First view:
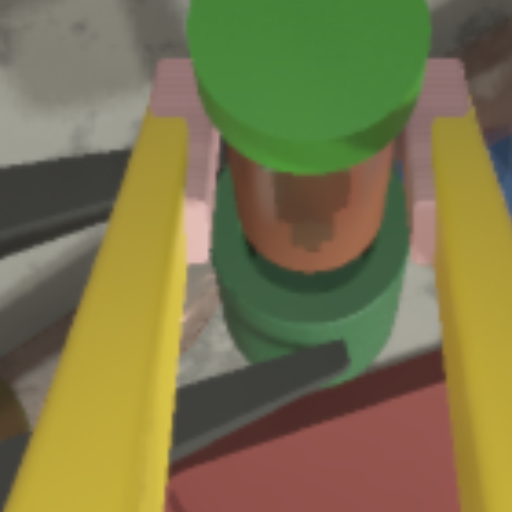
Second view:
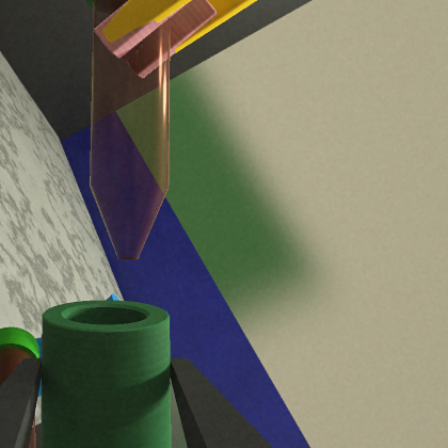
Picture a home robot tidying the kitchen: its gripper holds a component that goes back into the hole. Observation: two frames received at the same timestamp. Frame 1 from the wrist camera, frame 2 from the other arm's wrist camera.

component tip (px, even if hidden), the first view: (310, 232)
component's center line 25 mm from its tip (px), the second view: (129, 169)
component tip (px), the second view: (127, 258)

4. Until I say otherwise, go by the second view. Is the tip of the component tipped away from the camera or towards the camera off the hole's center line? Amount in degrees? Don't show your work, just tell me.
0°
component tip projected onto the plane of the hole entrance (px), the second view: (128, 314)
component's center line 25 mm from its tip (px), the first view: (309, 186)
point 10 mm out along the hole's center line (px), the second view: (105, 276)
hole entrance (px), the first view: (308, 221)

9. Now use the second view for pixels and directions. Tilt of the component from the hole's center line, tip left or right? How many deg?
1° left
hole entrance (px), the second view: (105, 313)
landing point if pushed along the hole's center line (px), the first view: (310, 259)
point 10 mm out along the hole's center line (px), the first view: (308, 203)

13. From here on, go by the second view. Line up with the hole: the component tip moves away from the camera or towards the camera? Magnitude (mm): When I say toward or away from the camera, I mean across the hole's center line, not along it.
1 mm away

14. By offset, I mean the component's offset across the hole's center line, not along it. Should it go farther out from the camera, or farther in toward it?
Farther out from the camera, 1 mm.
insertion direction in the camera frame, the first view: [0.03, 0.49, 0.87]

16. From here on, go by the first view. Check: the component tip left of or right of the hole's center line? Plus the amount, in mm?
0 mm
